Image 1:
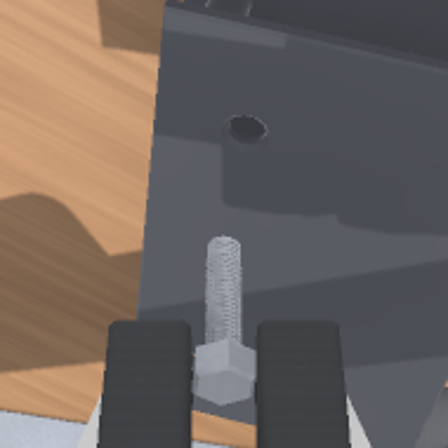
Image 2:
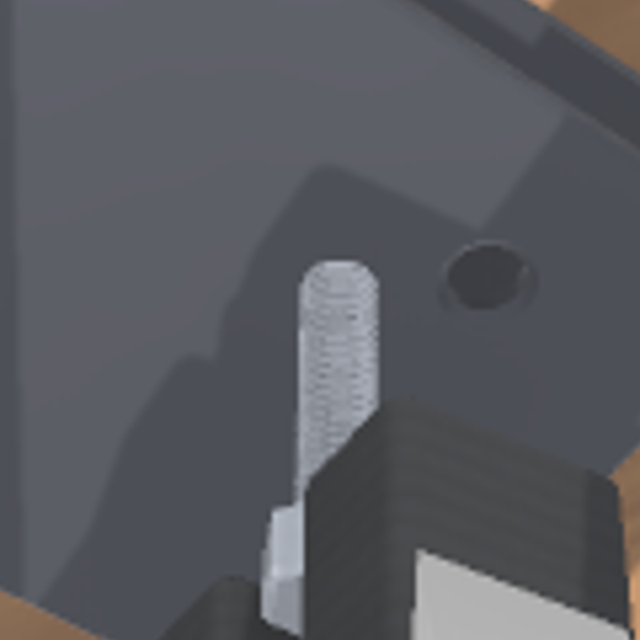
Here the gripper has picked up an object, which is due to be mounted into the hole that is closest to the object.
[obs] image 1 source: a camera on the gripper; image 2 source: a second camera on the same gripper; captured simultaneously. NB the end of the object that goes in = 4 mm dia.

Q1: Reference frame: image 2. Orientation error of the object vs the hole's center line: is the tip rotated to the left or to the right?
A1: Right
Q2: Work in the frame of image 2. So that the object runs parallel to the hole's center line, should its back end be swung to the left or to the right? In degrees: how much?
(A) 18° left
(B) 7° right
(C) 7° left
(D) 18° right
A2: B
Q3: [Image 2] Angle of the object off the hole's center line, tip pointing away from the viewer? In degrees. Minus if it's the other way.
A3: -10
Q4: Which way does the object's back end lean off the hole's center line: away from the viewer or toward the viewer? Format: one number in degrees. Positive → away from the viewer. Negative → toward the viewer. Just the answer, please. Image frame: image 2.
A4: 10
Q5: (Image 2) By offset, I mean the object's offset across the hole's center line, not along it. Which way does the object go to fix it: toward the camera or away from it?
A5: Away from the camera, 8 mm.
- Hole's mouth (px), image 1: (245, 133)
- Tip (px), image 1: (223, 246)
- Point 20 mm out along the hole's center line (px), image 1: (205, 262)
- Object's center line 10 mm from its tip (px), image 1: (223, 314)
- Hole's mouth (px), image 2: (487, 284)
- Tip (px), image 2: (340, 285)
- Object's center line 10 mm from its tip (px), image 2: (337, 438)
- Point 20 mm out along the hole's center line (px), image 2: (546, 524)
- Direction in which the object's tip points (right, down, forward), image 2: [0.00, -0.67, 0.74]
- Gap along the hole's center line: 8 mm
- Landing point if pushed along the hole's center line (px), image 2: (327, 198)
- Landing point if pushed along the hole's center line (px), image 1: (238, 198)
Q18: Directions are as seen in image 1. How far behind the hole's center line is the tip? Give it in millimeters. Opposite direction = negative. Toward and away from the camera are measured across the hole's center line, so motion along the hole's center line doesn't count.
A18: 11
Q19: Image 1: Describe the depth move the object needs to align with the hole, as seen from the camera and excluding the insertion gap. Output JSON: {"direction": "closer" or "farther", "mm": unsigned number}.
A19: {"direction": "closer", "mm": 11}
